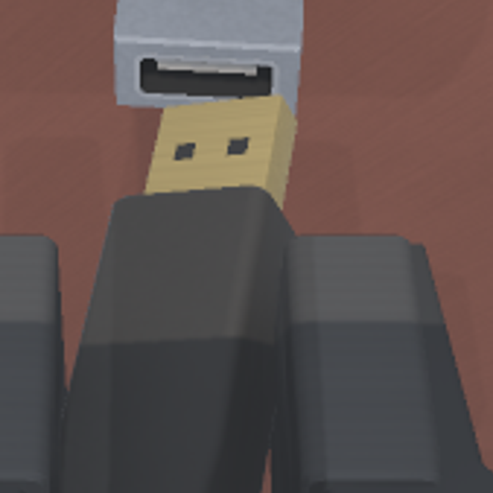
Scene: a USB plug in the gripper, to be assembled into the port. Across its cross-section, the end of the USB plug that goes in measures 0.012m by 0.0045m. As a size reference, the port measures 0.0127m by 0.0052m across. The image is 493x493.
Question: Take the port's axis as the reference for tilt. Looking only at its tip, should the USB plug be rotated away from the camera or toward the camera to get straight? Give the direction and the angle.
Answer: Away from the camera, 3°
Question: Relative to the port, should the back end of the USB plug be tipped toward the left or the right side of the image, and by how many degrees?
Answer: Toward the right side, 6 degrees
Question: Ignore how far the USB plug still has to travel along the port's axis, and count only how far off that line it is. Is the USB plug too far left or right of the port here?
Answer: right
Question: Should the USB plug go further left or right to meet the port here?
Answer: left
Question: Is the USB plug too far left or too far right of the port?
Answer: right
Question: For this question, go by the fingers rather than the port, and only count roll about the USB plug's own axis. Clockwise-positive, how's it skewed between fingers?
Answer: -25°
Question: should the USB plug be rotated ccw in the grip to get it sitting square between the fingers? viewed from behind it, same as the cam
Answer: no
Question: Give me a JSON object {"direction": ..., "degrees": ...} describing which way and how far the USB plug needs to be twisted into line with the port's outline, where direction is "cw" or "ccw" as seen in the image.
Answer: {"direction": "cw", "degrees": 23}
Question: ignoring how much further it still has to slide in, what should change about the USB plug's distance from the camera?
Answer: make it farther
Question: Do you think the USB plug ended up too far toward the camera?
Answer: Yes
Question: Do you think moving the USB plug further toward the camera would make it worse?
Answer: Yes
